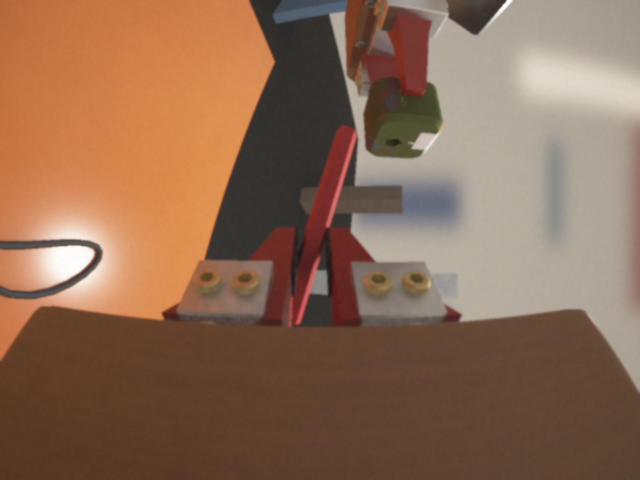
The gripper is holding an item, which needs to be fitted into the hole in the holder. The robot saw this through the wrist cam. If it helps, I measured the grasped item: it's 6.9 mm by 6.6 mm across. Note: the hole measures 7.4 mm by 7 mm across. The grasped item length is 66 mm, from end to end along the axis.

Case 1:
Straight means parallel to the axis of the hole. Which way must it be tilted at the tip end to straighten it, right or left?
left
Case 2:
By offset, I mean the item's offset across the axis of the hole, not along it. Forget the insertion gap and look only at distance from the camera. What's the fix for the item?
Move it away from the camera.
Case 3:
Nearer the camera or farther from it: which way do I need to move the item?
Farther from it.
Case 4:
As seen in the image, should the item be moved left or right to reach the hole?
Right
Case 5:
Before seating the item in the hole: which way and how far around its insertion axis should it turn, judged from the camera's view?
counterclockwise 22°
